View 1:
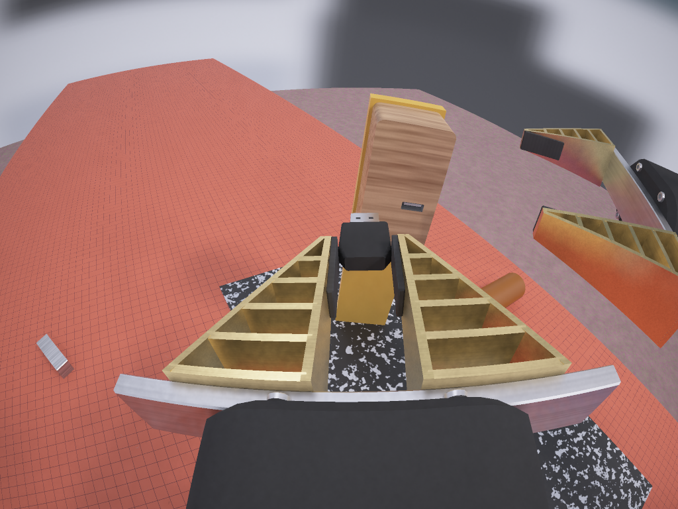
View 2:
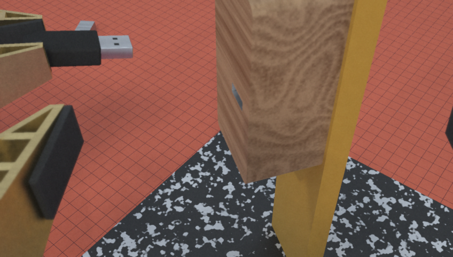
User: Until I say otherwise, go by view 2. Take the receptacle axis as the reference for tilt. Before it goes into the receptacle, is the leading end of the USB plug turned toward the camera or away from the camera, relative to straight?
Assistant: away
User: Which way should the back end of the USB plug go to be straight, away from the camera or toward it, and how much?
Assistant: Away from the camera, 4 degrees.
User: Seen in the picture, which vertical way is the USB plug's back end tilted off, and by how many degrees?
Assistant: Up, 9°
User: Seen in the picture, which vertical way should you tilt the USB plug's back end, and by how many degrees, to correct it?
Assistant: Down, 9°
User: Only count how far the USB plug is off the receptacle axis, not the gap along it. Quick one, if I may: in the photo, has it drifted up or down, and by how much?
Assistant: Up, 26.4 mm
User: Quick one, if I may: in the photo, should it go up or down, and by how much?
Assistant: Down, 26.4 mm
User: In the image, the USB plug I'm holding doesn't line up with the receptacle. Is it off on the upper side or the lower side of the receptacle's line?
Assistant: upper
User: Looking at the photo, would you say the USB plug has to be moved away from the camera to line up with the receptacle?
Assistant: No
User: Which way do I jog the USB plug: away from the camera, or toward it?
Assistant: toward
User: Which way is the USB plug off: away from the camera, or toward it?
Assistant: away
